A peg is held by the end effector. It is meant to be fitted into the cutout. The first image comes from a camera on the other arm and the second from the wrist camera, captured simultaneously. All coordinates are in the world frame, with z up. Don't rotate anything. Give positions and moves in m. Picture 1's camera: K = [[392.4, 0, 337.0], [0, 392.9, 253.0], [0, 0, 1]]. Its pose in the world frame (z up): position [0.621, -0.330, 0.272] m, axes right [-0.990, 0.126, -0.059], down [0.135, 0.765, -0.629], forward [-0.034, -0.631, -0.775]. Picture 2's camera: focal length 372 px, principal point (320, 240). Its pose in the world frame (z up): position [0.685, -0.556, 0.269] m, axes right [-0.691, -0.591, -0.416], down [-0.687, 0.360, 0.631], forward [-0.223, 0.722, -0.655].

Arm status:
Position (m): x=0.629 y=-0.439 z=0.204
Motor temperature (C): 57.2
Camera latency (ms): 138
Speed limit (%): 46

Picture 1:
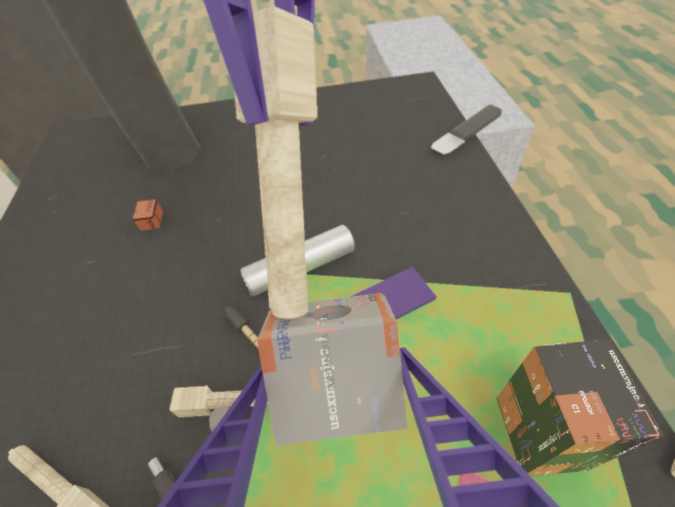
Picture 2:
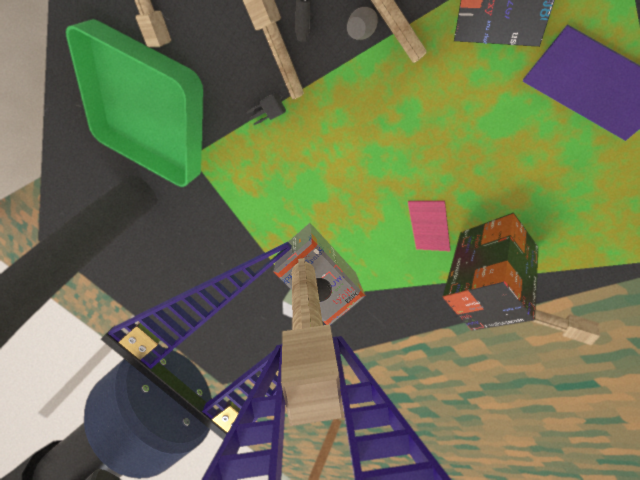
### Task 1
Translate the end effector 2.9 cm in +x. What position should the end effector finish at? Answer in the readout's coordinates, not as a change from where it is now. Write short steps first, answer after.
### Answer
Now at x=0.629 y=-0.439 z=0.204
Move by x=0.029 y=0.000 z=0.000
x: 0.629 + 0.029 = 0.658
y: -0.439 + 0.000 = -0.439
z: 0.204 + 0.000 = 0.204
Answer: x=0.658 y=-0.439 z=0.204
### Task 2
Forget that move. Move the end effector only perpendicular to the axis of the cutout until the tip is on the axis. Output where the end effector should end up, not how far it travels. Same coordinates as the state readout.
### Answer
x=0.615 y=-0.438 z=0.205
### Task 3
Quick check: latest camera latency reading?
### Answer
138 ms
